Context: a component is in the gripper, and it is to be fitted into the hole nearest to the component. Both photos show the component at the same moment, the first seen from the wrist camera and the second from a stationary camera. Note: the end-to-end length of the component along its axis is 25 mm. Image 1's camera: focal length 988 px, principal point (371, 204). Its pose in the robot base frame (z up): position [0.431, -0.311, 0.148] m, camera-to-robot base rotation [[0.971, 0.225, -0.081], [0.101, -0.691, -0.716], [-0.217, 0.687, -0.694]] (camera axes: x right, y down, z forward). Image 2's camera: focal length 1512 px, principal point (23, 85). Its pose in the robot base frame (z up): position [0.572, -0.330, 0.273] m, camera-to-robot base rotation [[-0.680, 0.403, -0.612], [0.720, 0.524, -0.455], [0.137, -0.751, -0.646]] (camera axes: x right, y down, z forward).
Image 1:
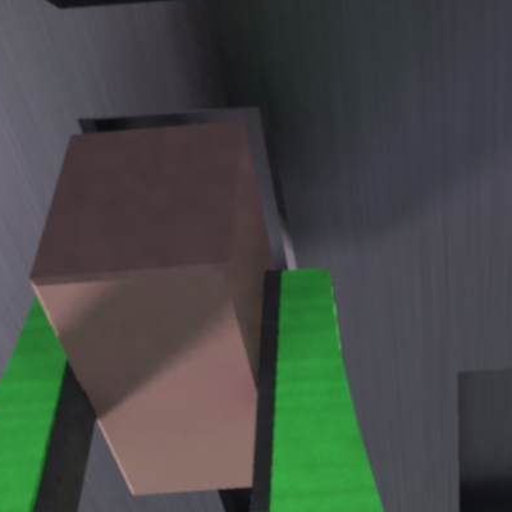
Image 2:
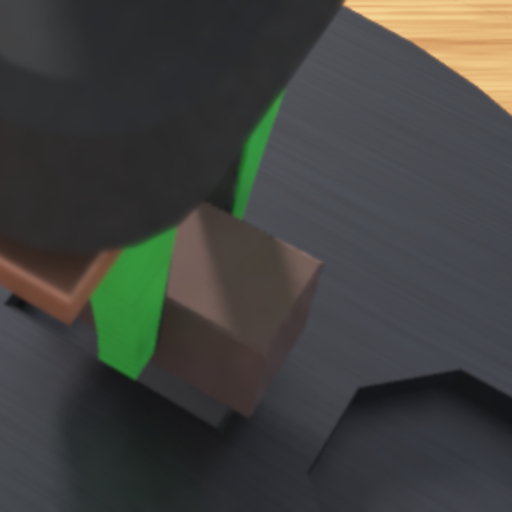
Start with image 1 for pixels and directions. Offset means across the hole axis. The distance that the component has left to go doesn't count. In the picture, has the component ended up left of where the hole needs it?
Yes

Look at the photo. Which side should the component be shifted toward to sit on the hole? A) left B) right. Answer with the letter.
B

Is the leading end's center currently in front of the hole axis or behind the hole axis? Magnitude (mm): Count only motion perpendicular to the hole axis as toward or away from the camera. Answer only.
In front, 5.5 mm

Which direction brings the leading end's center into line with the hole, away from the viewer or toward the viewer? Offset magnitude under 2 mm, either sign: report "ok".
Away

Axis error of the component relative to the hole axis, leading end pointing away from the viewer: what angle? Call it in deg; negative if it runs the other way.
0.0

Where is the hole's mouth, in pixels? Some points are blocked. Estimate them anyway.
(205, 238)

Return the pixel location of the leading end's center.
(193, 247)

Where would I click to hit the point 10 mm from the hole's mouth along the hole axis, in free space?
(199, 289)

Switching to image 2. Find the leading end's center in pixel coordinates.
(171, 315)

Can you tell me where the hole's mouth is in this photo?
(143, 318)

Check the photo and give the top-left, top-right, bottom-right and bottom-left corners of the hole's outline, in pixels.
(76, 221), (275, 334), (216, 424), (13, 302)

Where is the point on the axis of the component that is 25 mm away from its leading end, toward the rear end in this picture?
(182, 245)

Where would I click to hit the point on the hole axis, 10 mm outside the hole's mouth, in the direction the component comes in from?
(146, 292)

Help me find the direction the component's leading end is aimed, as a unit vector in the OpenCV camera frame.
[0.00, 0.60, 0.80]

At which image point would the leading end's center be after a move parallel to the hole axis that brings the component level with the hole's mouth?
(168, 333)

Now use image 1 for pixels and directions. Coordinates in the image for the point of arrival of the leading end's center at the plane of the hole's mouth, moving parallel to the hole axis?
(198, 211)

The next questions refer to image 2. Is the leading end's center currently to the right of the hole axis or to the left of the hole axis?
Right

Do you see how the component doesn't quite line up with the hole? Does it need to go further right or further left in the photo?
It needs to go further left.
